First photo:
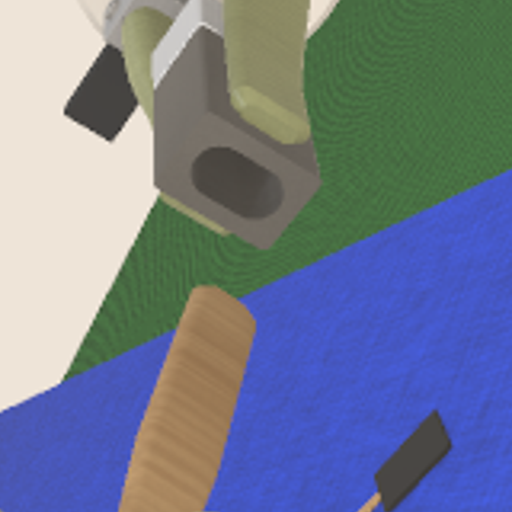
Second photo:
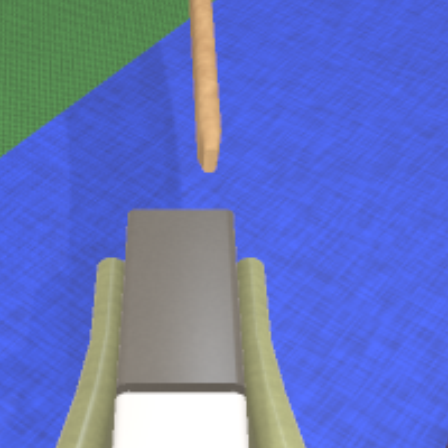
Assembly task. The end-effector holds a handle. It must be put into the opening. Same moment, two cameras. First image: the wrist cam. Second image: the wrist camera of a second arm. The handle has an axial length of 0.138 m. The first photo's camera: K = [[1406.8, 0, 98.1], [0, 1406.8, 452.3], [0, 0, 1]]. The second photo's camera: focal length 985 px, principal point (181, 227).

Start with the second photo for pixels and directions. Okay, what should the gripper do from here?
Tilt the handle's rear end 14° away from the camera, pivoting on its leading end. Twist it 2° clockwise, as seen from its rear end. Move the handle 5.5 mm left. Then push it straight in.
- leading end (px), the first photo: (226, 301)
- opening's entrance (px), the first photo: (237, 183)
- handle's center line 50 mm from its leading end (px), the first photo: (175, 460)
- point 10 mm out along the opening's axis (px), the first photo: (240, 213)
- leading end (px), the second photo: (210, 160)
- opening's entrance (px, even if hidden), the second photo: (180, 266)
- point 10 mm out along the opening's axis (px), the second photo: (180, 227)
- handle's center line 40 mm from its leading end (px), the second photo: (201, 17)
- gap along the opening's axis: 29.6 mm
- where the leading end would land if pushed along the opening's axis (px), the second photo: (214, 266)
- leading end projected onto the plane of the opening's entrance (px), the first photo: (218, 207)
